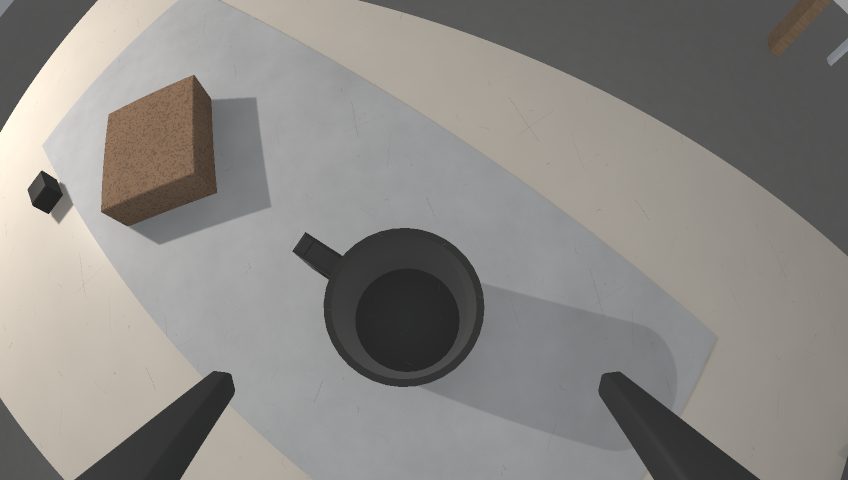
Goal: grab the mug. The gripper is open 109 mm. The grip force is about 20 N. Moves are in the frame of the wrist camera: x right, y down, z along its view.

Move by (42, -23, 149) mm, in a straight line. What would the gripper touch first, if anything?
The mug

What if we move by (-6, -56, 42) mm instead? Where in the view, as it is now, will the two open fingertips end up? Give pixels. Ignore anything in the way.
(262, 205) and (544, 206)

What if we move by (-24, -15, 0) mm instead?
(164, 327) and (525, 339)

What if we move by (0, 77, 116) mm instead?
(331, 436) and (509, 435)

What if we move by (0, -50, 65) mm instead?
(295, 221) and (542, 222)
